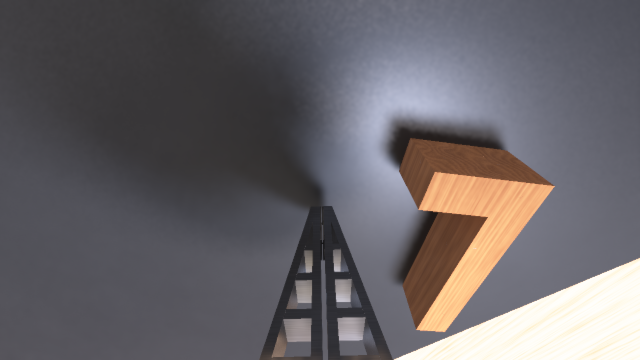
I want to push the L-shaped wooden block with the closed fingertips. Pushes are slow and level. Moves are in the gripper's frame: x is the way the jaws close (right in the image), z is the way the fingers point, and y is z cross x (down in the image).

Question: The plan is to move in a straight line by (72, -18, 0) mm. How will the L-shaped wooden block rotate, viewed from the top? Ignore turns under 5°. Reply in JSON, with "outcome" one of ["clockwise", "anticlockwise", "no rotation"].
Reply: {"outcome": "clockwise"}

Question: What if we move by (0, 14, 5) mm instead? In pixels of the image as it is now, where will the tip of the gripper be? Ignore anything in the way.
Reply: (322, 231)

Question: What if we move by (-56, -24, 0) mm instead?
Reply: (180, 173)
